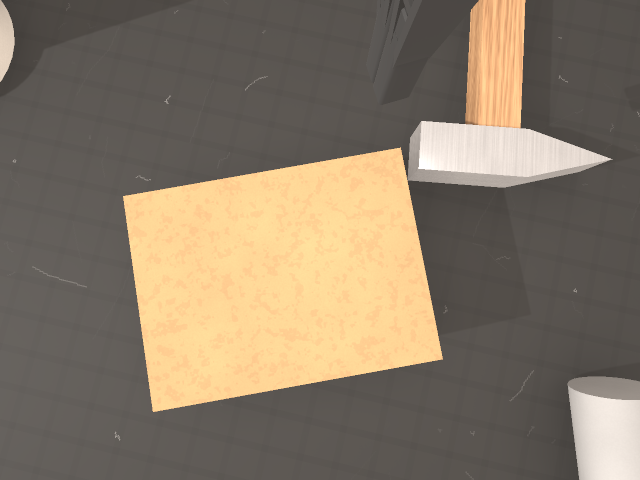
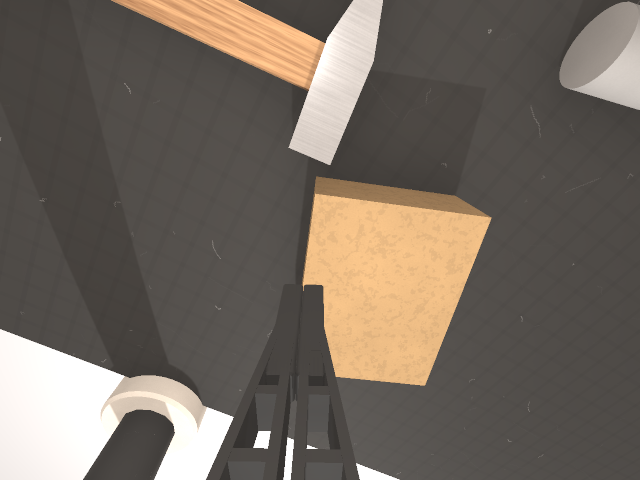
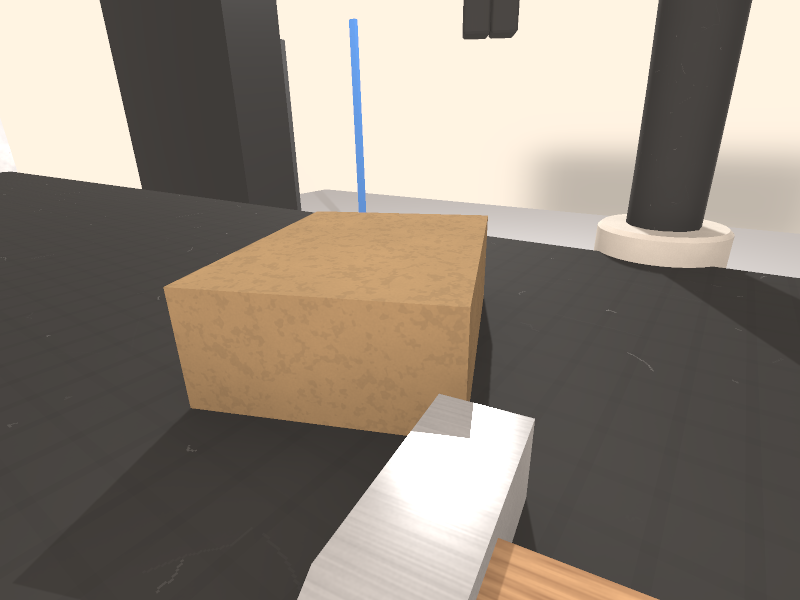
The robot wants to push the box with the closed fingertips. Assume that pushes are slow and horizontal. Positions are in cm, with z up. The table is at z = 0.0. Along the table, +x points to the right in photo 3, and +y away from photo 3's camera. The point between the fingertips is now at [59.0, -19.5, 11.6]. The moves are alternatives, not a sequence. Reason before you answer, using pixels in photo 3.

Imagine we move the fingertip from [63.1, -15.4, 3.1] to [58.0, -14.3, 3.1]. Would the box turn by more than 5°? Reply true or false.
Center of mass: [369, 292]
Path: [559, 286] to [432, 279]
The line of the push goes through the center of mass.
That leaves almost no lever to turn it.
Answer: false

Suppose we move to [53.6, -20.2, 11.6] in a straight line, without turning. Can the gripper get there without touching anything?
Path of the gripper's tip: [488, 35] to [274, 34]
Height above the table: 11.6 cm to 11.6 cm
Nothing is in the way.
Answer: Yes.

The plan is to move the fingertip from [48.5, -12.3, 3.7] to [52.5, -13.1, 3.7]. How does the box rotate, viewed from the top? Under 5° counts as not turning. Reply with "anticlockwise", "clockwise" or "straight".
Center of mass: [369, 292]
Path: [230, 256] to [311, 260]
The line of the push goes through the center of mass.
That leaves almost no lever to turn it.
Answer: straight

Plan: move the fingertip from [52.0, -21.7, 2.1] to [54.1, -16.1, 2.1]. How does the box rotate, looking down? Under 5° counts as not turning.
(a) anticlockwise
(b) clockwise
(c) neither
Center of mass: [369, 292]
Path: [245, 398] to [340, 319]
Looking along the push, its line passes 0.1 cm left of the center of mass.
That leaves almost no lever to turn it.
Answer: c

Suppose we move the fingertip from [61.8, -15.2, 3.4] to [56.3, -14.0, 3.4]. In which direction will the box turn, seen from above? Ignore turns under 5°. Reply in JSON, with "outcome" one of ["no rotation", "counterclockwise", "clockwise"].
Center of mass: [369, 292]
Path: [525, 279] to [395, 272]
The line of the push goes through the center of mass.
That leaves almost no lever to turn it.
Answer: {"outcome": "no rotation"}
